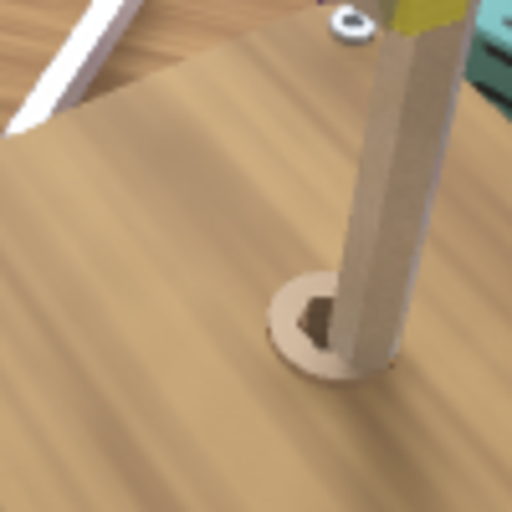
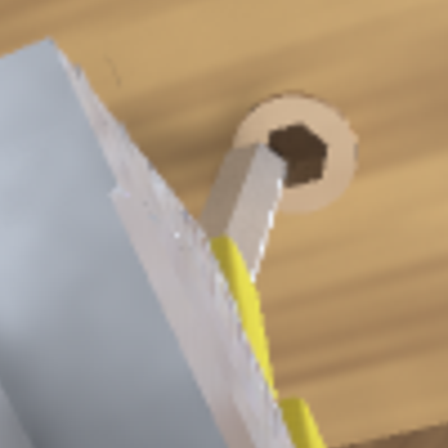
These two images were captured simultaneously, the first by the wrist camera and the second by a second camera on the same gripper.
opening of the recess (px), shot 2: (293, 155)
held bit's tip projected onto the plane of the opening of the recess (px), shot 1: (361, 355)
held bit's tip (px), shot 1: (363, 345)
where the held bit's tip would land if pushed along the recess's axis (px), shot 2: (256, 166)
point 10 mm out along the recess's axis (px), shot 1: (347, 255)
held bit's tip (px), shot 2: (254, 171)
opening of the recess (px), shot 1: (334, 324)

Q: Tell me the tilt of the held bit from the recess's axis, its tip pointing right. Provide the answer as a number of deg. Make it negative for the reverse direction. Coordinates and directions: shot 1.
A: 0

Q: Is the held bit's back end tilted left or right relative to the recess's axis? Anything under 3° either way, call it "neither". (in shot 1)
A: neither
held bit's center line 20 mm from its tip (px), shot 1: (393, 200)

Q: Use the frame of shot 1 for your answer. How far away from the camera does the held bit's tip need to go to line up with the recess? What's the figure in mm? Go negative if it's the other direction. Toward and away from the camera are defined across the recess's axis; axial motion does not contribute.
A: +3
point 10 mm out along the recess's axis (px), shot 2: (283, 190)

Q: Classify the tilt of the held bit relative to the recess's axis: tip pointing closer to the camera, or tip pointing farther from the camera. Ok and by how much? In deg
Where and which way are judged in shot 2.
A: 0°
